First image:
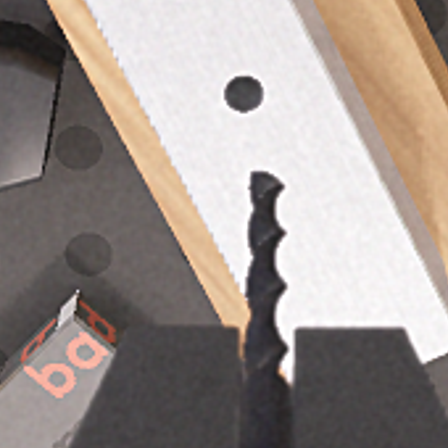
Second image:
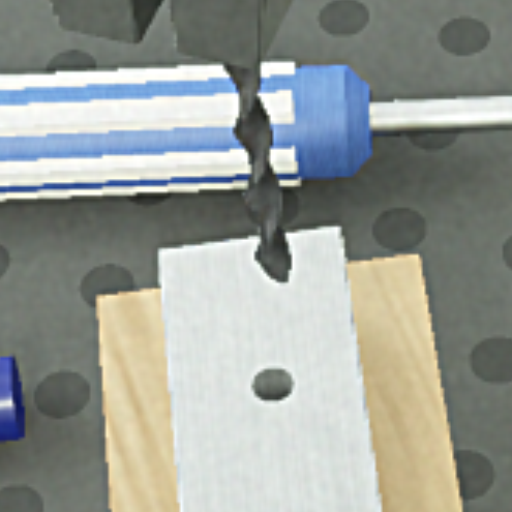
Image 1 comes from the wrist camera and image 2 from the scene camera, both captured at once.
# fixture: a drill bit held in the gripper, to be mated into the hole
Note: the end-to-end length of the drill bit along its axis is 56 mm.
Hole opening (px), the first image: [244, 94]
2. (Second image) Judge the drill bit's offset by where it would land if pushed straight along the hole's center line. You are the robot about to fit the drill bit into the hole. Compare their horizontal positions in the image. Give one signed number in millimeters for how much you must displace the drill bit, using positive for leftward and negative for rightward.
+1.8 mm
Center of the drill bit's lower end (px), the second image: [275, 272]
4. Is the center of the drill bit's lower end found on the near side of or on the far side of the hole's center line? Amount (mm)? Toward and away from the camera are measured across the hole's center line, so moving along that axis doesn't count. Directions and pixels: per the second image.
1.0 mm to the near side
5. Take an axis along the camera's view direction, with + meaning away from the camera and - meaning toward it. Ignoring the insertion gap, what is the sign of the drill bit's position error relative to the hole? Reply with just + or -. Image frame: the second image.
-
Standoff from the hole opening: 18.6 mm
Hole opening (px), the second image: [273, 384]
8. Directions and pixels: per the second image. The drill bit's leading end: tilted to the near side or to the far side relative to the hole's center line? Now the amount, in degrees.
1 degree to the near side
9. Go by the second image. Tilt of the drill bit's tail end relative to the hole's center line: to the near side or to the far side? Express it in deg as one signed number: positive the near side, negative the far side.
-1
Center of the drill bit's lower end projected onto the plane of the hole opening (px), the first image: [264, 94]
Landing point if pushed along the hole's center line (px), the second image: [293, 390]
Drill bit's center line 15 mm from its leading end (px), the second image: [257, 162]
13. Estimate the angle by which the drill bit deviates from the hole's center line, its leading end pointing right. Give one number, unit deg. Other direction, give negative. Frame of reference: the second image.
0
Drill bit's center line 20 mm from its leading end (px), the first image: [266, 301]
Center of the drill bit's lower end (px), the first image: [267, 180]
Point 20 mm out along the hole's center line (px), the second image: [252, 257]
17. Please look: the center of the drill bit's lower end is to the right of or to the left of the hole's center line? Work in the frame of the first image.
Right
